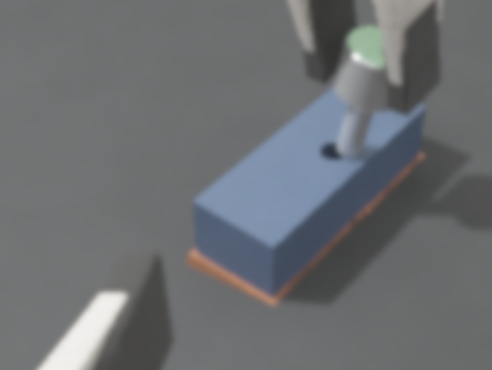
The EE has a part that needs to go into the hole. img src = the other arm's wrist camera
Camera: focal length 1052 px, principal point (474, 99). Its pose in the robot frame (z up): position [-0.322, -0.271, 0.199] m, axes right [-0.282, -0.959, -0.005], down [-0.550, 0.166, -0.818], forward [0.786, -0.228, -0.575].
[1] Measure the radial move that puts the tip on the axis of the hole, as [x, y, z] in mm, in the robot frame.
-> [0.9, 4.4, 0.6]
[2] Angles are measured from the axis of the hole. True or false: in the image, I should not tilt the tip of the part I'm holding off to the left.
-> True
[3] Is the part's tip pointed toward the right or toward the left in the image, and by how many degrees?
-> Toward the left, 10°
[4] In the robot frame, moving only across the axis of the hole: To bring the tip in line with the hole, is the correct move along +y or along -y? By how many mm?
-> +y, 4.4 mm
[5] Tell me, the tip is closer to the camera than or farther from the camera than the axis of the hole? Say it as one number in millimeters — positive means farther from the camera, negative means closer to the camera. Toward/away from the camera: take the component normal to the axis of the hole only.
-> +0.1
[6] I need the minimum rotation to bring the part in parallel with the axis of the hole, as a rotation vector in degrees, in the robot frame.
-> [-10, 1, -1]
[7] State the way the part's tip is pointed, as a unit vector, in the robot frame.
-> [0.12, 0.28, -0.95]
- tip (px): (348, 150)
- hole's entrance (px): (333, 151)
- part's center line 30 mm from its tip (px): (373, 71)
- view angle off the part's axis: 50°
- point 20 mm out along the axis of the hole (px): (336, 99)
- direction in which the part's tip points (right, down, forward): [-0.30, 0.76, 0.58]
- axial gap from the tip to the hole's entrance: 0.7 mm
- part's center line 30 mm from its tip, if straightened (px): (354, 71)
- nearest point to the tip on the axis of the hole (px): (333, 149)
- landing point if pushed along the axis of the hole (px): (348, 152)
